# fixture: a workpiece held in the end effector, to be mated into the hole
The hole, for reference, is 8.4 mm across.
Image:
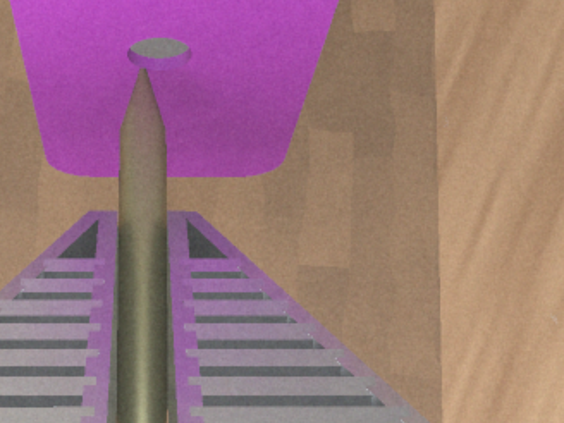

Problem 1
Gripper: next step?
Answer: Shift the workpiece 2.1 mm right and 1.1 mm farther from the camera. Then push it straight in.
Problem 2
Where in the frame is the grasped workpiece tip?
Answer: (143, 69)
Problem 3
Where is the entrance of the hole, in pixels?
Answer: (159, 54)
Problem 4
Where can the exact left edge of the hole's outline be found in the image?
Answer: (127, 54)
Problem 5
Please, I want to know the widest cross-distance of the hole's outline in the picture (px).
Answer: 64
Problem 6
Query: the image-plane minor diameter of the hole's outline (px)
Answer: 33
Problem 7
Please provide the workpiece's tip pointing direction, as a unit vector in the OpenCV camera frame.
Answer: [0.00, -0.94, 0.33]
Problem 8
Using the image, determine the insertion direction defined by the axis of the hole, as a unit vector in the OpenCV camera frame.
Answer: [0.00, -0.94, 0.33]
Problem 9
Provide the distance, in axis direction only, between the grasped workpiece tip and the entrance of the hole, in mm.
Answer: 2.8
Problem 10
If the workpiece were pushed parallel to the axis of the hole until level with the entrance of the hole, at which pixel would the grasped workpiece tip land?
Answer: (143, 50)
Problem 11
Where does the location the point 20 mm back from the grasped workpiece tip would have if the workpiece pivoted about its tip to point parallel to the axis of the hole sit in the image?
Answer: (142, 216)
